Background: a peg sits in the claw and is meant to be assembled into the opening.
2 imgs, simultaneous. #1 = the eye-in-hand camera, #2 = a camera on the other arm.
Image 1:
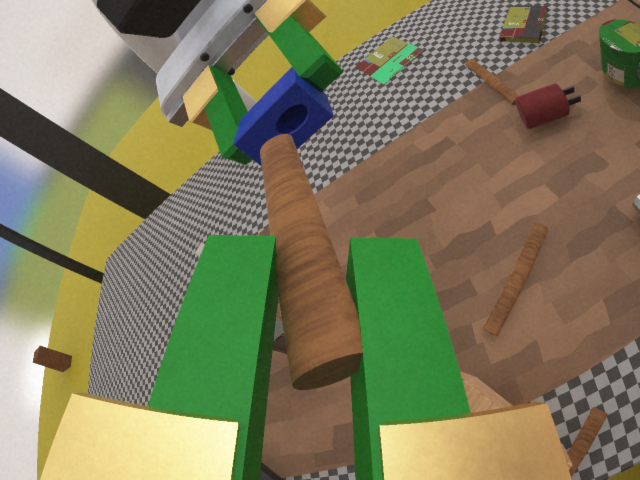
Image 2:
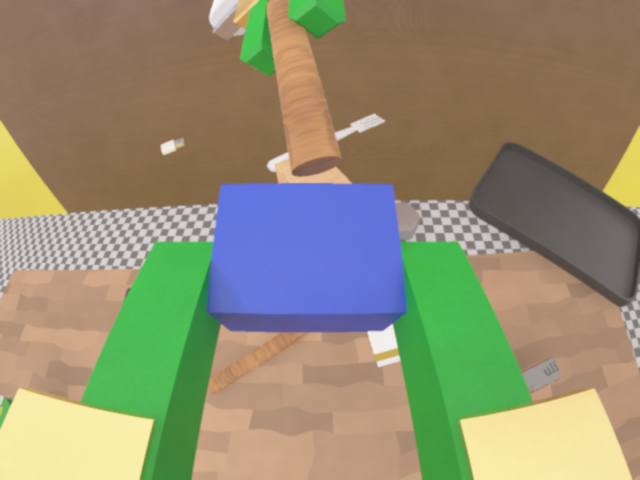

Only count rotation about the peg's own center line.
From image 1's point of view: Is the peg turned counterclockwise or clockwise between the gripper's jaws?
counterclockwise

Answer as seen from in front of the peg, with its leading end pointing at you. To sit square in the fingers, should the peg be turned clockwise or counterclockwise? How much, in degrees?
28 degrees counterclockwise

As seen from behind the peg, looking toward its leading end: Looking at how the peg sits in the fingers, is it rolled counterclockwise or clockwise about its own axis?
counterclockwise
